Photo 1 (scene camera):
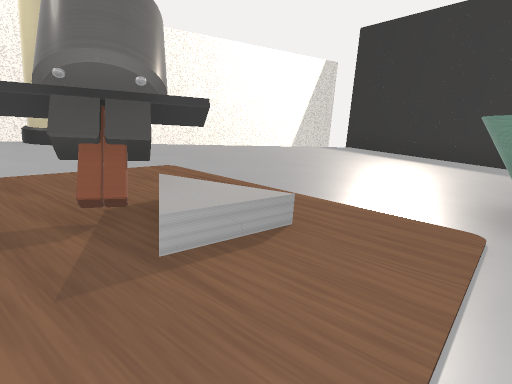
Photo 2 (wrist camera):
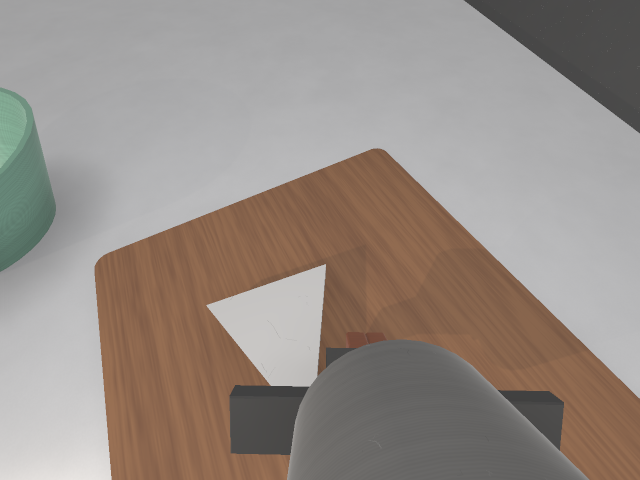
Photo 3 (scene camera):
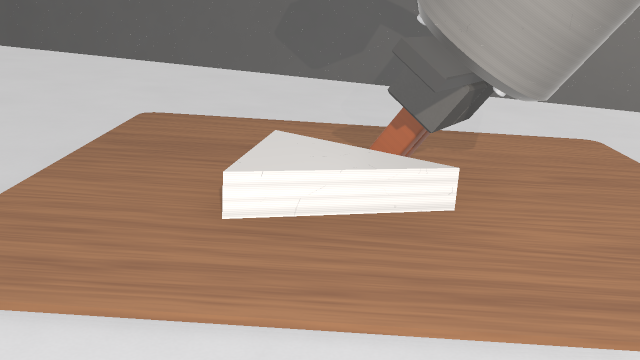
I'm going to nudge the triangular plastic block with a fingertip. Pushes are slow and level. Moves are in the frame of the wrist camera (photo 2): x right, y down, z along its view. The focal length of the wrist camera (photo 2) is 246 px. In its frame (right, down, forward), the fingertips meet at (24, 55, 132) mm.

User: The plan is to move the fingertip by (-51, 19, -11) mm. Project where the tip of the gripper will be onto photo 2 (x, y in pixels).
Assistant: (264, 389)

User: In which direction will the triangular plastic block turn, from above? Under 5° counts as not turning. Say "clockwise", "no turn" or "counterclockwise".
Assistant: clockwise

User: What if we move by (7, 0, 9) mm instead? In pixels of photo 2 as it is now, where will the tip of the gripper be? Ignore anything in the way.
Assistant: (373, 335)
